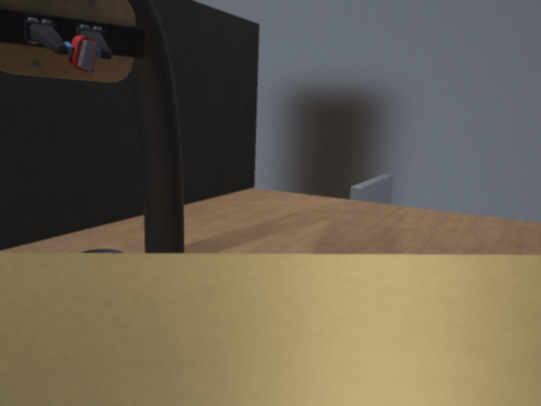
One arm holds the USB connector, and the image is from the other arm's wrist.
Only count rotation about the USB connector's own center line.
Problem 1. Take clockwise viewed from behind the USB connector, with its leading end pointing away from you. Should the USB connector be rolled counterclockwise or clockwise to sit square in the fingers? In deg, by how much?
12° clockwise
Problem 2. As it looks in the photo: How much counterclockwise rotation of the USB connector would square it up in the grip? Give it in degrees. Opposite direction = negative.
12
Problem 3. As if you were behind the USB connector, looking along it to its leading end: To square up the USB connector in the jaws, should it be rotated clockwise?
Yes
